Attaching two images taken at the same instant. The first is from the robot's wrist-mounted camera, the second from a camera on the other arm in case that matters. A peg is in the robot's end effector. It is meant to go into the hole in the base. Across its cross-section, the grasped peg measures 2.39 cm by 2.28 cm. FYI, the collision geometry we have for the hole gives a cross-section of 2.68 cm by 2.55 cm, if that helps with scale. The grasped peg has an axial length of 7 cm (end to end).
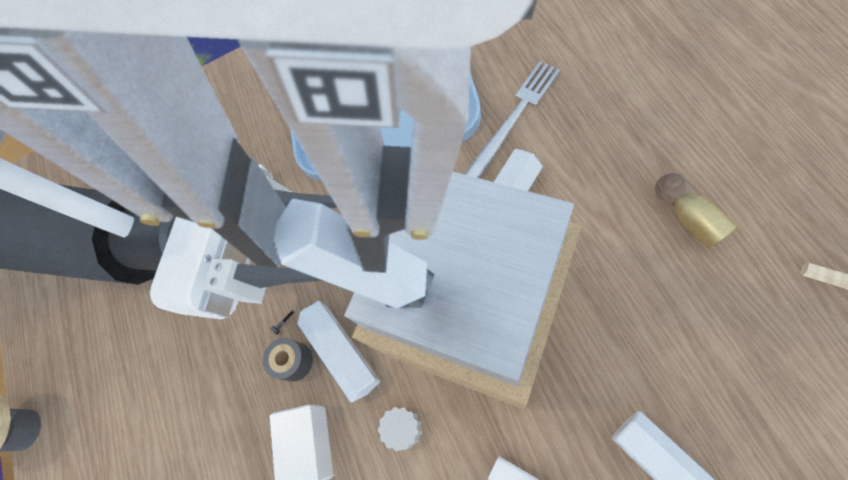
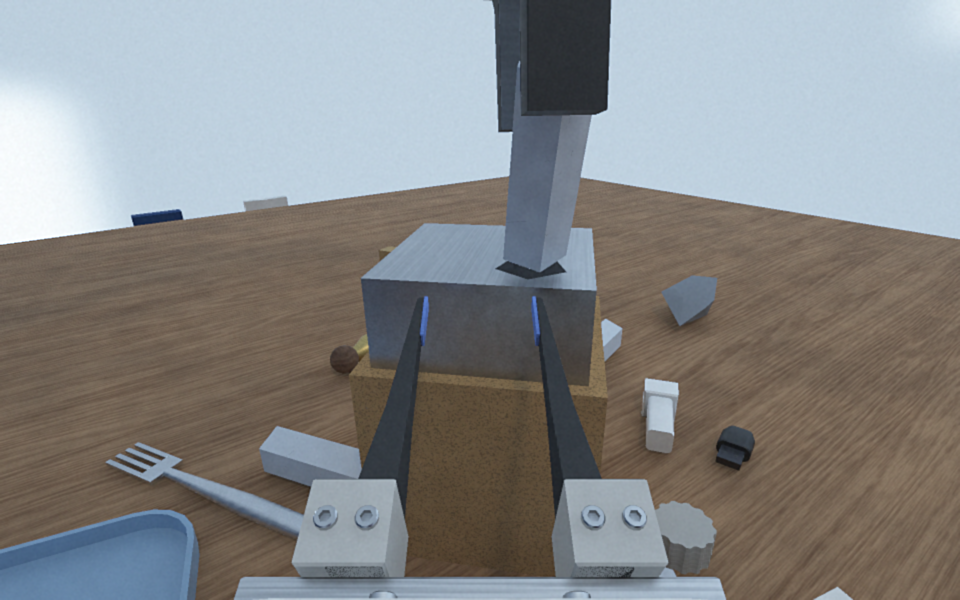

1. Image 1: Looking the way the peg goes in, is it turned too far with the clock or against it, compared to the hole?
Against it
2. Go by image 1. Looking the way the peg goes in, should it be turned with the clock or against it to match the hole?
With it
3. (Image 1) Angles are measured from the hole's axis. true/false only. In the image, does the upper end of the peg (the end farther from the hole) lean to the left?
true
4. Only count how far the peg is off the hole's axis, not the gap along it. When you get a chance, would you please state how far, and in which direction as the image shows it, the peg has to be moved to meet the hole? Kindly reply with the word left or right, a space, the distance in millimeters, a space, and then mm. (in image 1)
left 2 mm
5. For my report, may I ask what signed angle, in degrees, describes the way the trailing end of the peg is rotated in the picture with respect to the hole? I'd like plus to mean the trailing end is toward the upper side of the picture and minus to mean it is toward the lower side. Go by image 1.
+2°
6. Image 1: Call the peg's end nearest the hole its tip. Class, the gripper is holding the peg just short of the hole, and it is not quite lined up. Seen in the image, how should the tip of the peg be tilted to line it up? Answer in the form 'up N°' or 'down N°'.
up 2°
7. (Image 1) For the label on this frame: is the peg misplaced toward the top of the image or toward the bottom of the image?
Bottom
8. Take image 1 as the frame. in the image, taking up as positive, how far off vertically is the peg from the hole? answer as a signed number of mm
-1 mm
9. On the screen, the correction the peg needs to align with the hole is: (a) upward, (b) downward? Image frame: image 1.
(a) upward
